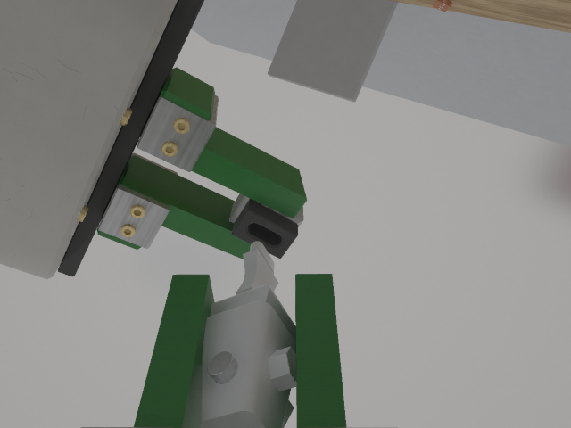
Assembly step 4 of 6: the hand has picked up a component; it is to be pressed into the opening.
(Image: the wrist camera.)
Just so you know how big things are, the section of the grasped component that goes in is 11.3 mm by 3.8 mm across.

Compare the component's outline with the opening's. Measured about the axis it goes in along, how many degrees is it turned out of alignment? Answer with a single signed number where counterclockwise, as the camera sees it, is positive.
-33 degrees
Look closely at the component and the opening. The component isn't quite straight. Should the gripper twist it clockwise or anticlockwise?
anticlockwise
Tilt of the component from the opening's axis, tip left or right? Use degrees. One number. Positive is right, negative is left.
1
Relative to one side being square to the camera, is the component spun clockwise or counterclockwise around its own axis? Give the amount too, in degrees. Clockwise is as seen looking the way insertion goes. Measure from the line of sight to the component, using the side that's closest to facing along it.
Counterclockwise, 33°
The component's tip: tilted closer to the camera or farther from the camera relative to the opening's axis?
Closer
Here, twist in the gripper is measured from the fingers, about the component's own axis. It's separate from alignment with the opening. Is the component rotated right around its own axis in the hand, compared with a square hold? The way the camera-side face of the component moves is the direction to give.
No
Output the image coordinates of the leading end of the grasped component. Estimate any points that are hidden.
(262, 254)
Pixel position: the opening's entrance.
(264, 235)
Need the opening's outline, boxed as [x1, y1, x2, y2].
[247, 224, 281, 246]
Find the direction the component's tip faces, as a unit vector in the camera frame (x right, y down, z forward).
[0.04, -0.52, 0.85]
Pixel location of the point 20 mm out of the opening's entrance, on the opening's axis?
(261, 272)
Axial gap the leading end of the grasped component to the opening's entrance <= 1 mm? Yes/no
No
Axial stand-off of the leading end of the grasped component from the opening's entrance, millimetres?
11 mm
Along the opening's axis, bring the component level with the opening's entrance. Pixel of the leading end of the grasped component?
(264, 235)
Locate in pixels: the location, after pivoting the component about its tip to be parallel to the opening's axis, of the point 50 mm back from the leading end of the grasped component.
(249, 393)
